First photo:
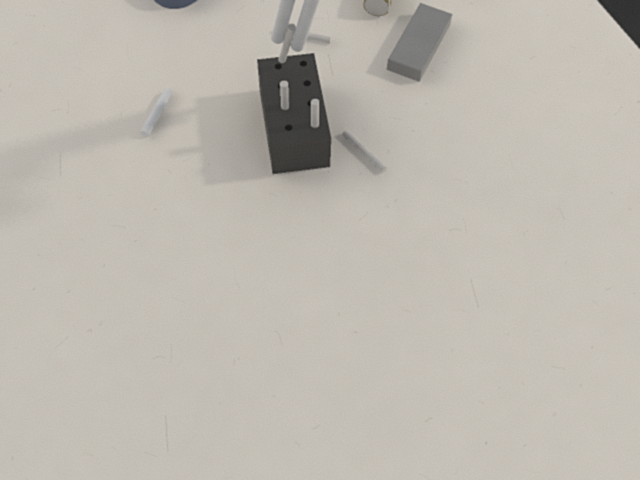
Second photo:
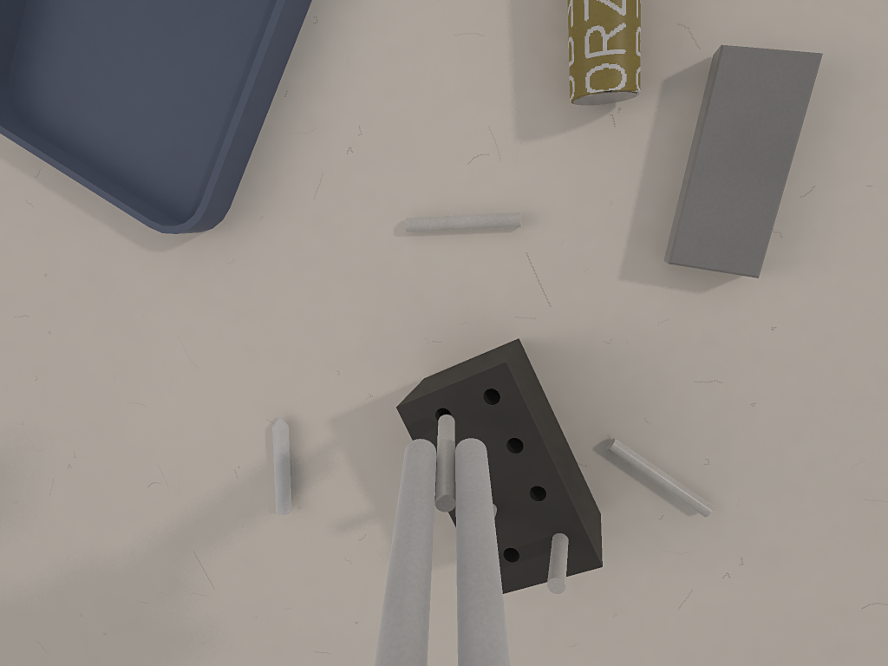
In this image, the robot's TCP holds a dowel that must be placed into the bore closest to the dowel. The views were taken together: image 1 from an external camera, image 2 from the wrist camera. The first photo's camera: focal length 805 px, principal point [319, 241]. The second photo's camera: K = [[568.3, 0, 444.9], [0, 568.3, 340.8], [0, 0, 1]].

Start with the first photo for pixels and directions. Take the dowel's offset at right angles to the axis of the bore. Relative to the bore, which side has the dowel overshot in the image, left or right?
Right
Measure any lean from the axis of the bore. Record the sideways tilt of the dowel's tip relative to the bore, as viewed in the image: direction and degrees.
Left, 10°
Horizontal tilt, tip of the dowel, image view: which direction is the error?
Left
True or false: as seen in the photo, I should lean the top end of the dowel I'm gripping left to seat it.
True
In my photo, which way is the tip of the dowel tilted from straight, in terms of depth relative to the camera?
Away from the camera
